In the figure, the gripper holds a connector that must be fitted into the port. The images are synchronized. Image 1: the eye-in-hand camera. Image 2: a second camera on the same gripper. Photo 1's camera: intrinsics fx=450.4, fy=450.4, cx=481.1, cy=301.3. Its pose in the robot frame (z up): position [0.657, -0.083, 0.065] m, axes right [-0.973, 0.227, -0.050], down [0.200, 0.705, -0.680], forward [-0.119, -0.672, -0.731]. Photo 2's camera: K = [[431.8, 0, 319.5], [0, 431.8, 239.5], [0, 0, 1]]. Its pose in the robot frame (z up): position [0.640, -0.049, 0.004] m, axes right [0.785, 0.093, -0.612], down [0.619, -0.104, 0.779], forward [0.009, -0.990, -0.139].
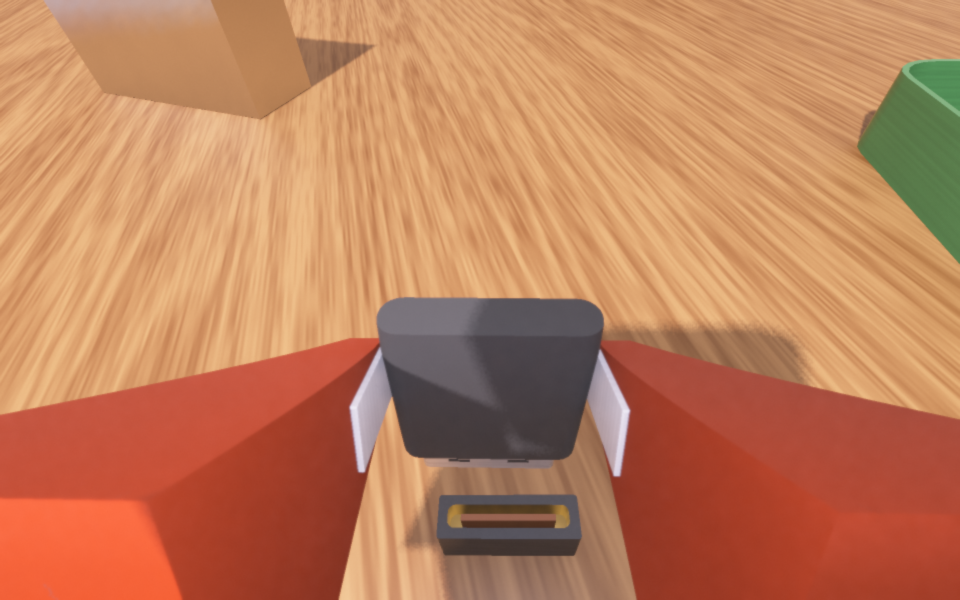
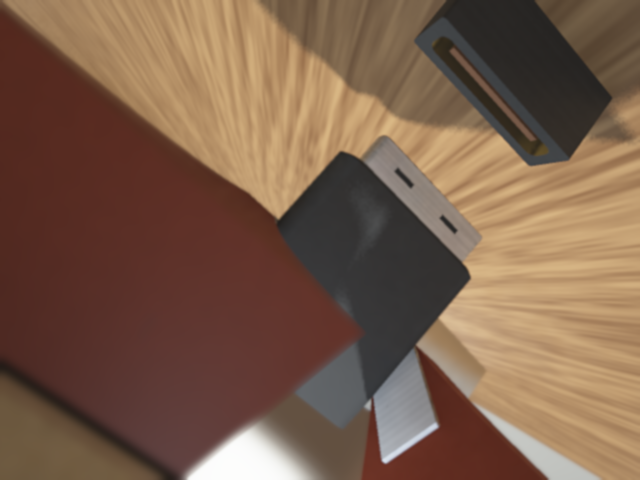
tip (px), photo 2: (432, 188)
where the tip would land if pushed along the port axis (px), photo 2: (480, 124)
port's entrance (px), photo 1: (508, 516)
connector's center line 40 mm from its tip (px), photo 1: (489, 326)
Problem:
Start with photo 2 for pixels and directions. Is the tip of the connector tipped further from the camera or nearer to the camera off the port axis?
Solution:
nearer
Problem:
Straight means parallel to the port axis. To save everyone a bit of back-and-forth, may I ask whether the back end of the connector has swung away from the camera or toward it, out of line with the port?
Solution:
Away
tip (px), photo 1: (488, 458)
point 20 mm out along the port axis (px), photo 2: (422, 191)
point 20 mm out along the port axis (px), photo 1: (507, 481)
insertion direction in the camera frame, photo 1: [0.05, 0.68, 0.73]
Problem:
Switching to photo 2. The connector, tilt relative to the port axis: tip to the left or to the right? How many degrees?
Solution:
right, 4 degrees
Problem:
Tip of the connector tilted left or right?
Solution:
Right
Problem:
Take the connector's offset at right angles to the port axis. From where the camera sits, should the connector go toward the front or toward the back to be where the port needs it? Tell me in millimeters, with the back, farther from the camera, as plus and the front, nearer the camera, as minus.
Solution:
-7.5 mm
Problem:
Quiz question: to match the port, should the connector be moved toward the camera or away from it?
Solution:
Toward it
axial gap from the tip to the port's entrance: 15.6 mm
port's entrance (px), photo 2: (491, 100)
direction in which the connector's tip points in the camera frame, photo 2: [0.66, -0.75, 0.09]
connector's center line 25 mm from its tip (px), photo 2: (340, 294)
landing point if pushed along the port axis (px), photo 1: (491, 486)
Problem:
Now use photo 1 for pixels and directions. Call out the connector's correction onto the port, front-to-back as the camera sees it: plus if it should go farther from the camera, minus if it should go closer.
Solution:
-6.8 mm
